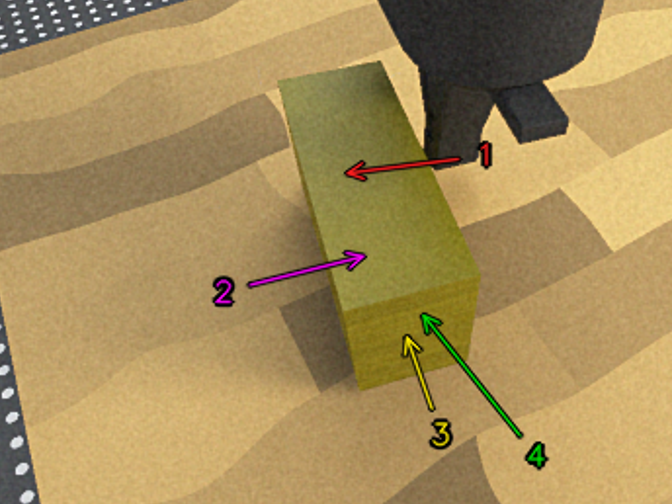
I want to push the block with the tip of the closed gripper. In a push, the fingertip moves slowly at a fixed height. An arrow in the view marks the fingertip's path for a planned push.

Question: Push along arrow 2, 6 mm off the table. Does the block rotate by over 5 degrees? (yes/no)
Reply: no
